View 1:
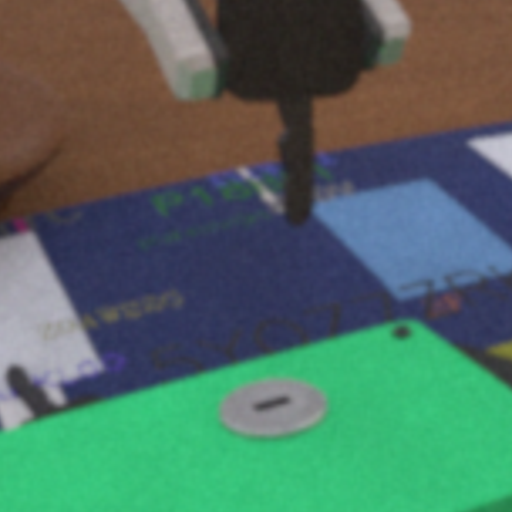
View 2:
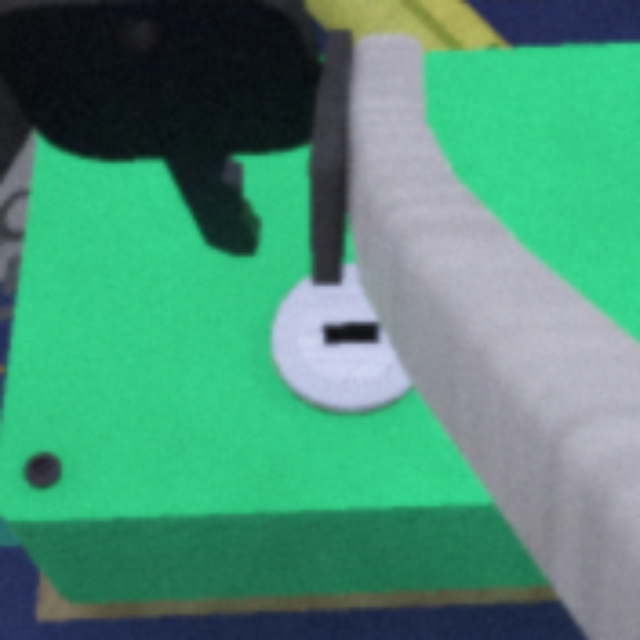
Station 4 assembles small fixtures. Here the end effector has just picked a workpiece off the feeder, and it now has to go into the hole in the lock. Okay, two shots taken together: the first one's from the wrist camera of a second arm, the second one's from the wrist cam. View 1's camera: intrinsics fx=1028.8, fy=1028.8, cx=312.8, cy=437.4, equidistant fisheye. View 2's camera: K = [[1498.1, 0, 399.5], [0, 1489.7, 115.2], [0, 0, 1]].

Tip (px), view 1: (295, 224)
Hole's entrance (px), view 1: (272, 403)
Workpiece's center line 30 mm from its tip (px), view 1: (291, 45)
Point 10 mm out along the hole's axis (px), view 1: (267, 352)
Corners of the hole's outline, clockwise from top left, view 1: (252, 405), (286, 395), (292, 402), (258, 412)
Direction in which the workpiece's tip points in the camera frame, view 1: [0.02, 0.90, 0.44]
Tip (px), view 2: (245, 245)
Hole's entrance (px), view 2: (351, 333)
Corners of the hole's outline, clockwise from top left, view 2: (322, 323), (379, 321), (379, 343), (322, 345)
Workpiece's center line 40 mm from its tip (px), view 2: (141, 17)
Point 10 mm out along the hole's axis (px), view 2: (346, 293)
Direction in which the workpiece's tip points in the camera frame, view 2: [0.10, 0.50, 0.86]
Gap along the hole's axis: 0.030 m
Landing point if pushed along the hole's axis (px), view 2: (275, 372)
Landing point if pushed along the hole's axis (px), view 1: (306, 380)

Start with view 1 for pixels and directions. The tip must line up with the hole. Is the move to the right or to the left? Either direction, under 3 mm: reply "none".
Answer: Left

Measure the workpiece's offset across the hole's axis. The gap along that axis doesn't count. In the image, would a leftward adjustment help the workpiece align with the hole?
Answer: Yes

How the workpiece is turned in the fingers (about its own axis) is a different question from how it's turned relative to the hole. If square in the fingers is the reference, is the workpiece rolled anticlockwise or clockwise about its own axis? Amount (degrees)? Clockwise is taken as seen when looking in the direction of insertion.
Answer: 0°

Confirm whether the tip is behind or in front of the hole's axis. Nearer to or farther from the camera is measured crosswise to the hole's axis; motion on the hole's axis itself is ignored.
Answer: Behind

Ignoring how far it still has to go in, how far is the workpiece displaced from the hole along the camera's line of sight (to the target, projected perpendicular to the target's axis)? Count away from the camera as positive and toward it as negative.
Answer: +7 mm

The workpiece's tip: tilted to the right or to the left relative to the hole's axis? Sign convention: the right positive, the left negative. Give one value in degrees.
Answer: -3

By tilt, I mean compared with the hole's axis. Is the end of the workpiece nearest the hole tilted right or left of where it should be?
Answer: left

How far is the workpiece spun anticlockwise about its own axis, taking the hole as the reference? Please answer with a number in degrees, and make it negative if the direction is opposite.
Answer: -2

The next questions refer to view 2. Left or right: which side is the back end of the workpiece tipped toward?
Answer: Left
